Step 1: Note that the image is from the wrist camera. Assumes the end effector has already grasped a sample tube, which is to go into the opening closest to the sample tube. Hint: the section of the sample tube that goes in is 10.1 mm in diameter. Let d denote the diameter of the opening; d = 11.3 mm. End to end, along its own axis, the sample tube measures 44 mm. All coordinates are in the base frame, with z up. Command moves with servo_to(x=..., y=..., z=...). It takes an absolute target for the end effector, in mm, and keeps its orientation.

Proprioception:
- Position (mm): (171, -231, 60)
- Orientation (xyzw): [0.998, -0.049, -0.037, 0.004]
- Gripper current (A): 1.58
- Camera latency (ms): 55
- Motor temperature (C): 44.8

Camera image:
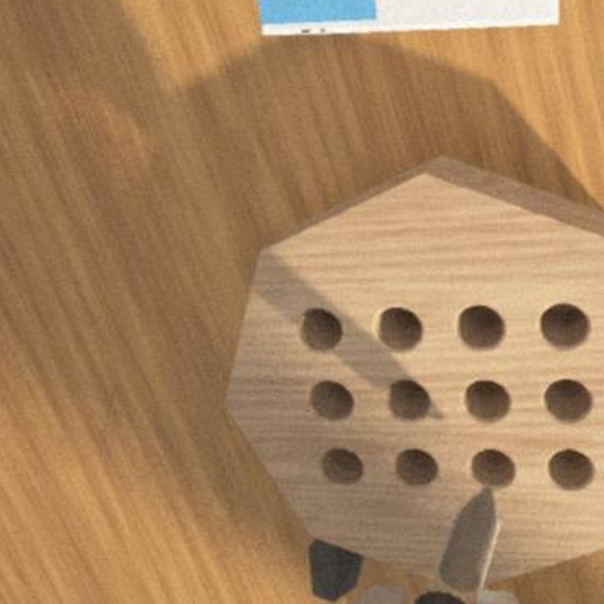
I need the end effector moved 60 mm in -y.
servo_to(x=171, y=-291, z=60)

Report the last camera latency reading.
55 ms
